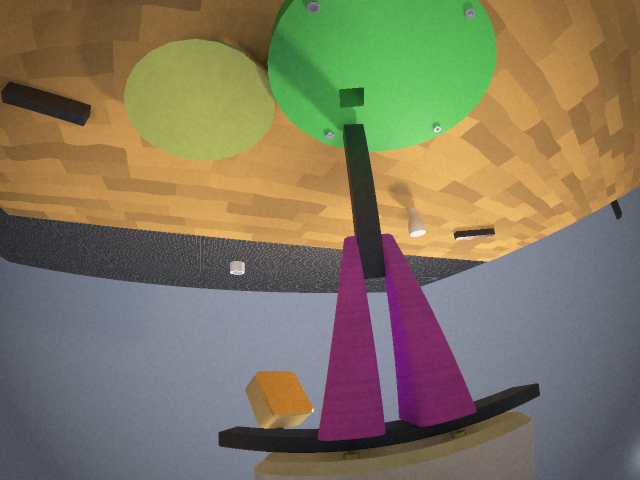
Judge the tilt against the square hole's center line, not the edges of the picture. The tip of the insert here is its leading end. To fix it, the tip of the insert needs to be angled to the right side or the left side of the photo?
It needs to be angled to the left side.

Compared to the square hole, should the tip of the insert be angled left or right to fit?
Left.

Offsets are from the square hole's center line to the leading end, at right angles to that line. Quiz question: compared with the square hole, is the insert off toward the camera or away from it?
Away from it

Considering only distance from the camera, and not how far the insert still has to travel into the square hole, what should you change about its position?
Move it closer to the camera

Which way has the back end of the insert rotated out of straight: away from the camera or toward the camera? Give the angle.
Away from the camera, 7°

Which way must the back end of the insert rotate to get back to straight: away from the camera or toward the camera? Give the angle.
Toward the camera, 7°

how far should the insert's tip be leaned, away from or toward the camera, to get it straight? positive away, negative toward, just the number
+7°
